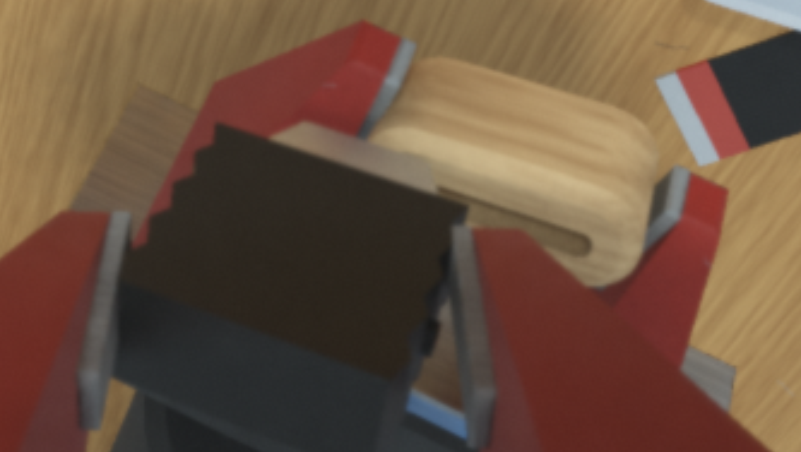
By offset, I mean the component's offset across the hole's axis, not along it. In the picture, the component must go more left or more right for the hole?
More right

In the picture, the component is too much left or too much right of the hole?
Too much left

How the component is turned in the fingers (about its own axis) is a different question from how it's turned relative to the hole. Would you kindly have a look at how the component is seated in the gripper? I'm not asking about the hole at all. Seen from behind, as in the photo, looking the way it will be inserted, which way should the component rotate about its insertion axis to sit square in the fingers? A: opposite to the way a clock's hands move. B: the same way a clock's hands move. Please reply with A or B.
A

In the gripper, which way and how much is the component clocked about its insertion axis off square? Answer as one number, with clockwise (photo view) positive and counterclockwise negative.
6°

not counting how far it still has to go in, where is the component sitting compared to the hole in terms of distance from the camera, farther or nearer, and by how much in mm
nearer, 1.4 mm

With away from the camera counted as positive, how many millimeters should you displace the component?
1.4 mm
